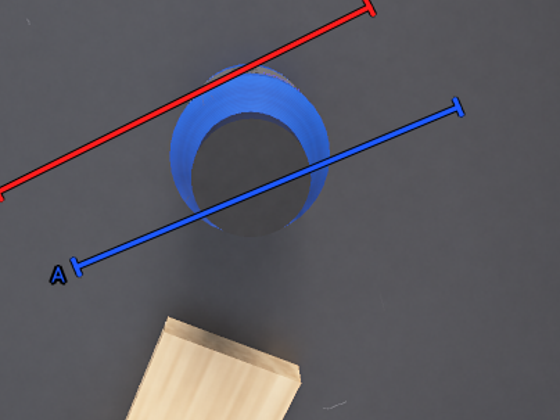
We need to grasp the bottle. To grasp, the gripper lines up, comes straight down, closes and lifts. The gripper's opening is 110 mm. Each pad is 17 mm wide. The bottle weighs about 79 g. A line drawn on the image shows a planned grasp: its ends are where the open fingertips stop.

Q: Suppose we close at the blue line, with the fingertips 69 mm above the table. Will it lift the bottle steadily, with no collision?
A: Yes
